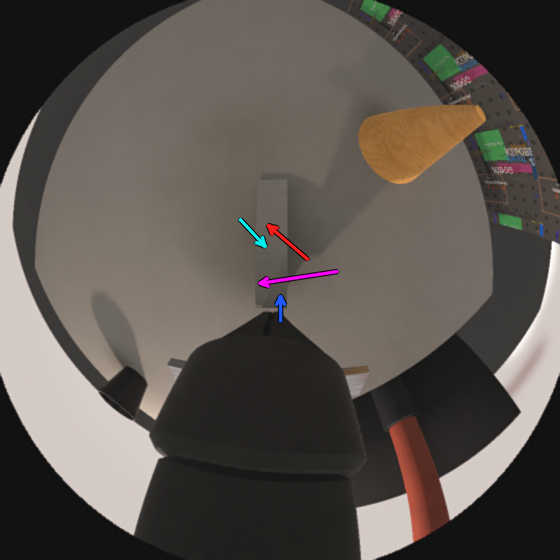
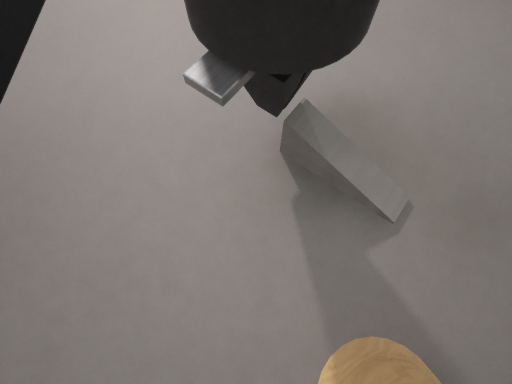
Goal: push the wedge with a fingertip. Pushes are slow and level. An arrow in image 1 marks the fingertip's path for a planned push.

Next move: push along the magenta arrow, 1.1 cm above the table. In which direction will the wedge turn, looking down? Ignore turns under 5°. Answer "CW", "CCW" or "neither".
CW
